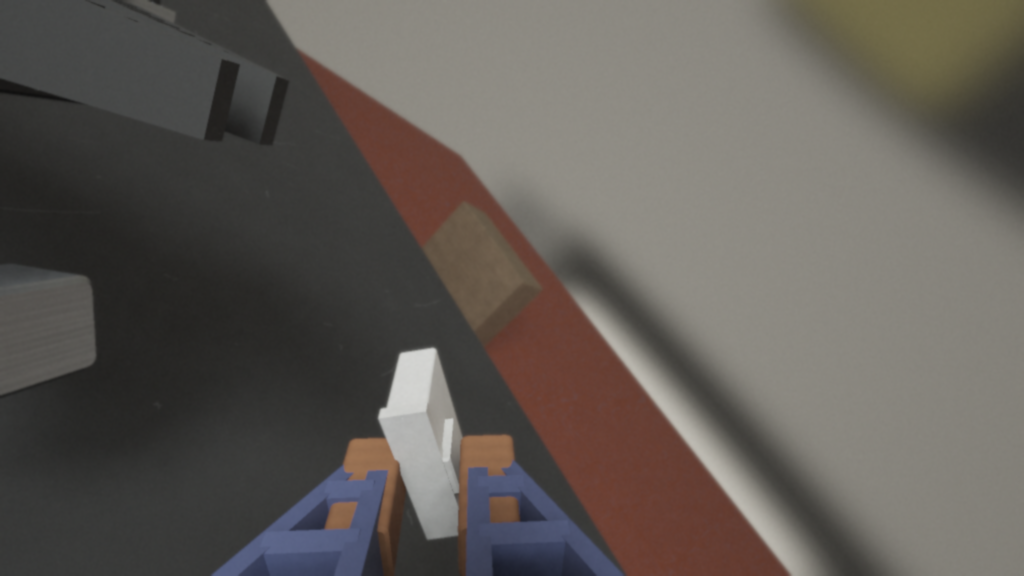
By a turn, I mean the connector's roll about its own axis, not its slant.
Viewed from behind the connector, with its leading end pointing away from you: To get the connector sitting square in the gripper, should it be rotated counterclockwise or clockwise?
clockwise
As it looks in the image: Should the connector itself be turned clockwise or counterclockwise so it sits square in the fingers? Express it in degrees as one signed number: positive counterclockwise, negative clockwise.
-11
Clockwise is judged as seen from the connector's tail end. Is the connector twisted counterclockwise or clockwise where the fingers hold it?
counterclockwise
